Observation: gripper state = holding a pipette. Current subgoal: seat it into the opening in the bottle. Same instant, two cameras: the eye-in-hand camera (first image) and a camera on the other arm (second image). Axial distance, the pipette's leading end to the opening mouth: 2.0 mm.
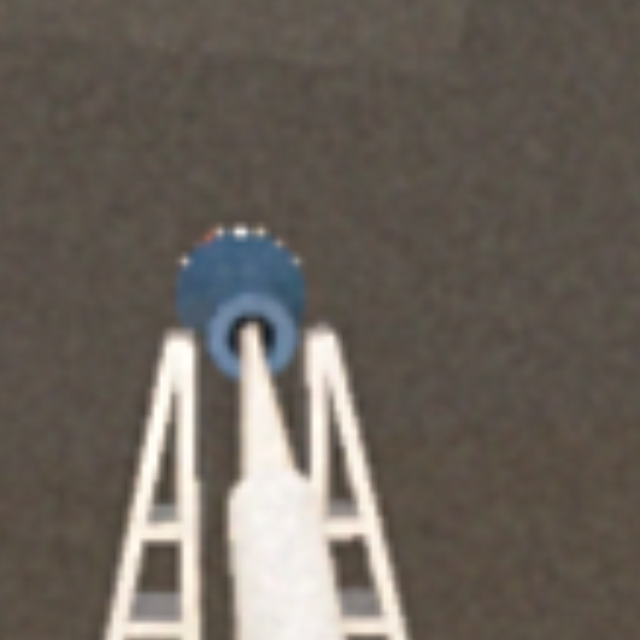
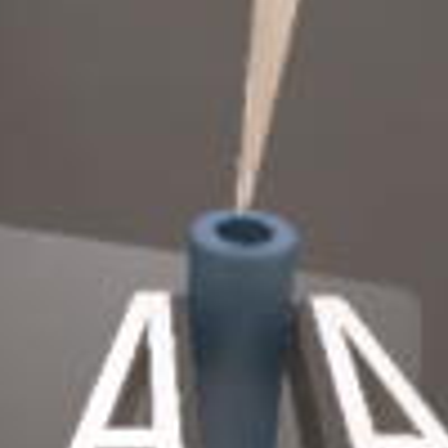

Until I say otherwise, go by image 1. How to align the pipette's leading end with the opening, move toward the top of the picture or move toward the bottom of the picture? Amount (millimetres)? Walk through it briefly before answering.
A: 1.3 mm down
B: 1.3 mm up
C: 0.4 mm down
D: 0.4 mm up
Tip at [249, 329], opening at [251, 338]
Gap along the axis ≈ 2.0 mm
Pushed straight in, it lands at [249, 328]
Its miss has a component of 10.0 px toward the top of the picture
Scale that way ≈ 7.53 px/mm
Offset = 10.0 / 7.53 = 1.3 mm
So: A
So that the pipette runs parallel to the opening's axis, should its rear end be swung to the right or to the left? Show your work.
Tip at [249, 329]
50 mm back along its center line: [273, 505]
If it were straight, that would be at [261, 371]
The difference has a component of 14.5 px to the right
At about 9.69 px/mm, that's 14.5 / 9.69 = 1.5 mm
Its rear end leans asin(1.5 / 50) = 2° that way, so its tip points to the left
So: Left
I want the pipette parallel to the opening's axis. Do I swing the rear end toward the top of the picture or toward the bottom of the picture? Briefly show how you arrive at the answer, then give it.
Tip at [249, 329]
50 mm back along its center line: [273, 505]
If it were straight, that would be at [261, 371]
The difference has a component of 137.1 px toward the bottom of the picture
At about 9.55 px/mm, that's 137.1 / 9.55 = 14.4 mm
Its rear end leans asin(14.4 / 50) = 17° that way, so its tip points toward the top of the picture
So: Up
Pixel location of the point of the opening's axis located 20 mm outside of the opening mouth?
[256, 353]
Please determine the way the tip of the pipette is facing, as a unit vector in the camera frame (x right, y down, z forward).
[0.02, -0.43, 0.90]
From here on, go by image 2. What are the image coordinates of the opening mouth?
[244, 231]
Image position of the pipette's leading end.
[241, 209]
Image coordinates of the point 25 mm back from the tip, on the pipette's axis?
[272, 21]
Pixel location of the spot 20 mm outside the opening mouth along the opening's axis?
[258, 58]
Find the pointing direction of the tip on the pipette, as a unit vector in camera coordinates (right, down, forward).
[-0.07, 0.77, 0.63]
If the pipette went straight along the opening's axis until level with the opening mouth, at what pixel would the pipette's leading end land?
[240, 225]
